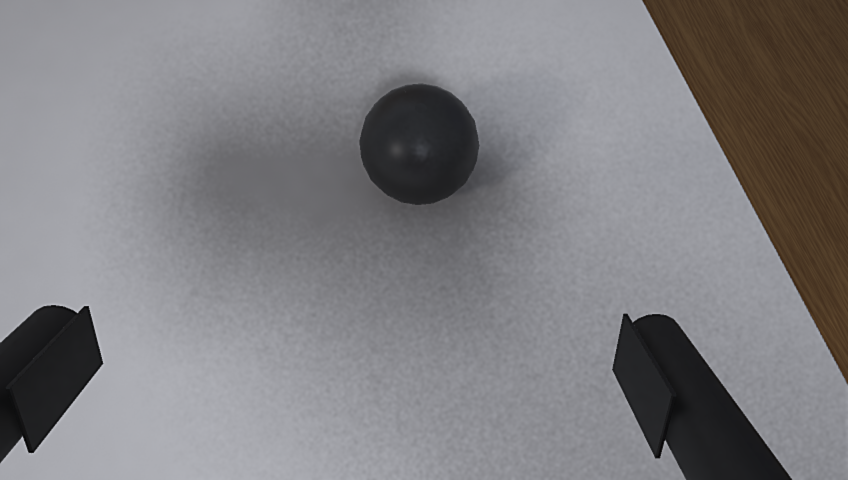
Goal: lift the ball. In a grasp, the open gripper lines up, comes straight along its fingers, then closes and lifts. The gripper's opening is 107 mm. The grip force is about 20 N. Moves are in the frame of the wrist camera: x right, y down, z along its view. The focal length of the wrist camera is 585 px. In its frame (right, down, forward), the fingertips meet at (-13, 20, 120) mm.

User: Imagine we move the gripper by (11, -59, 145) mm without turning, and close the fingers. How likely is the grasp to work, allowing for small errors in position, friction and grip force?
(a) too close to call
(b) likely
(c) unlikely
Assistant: b
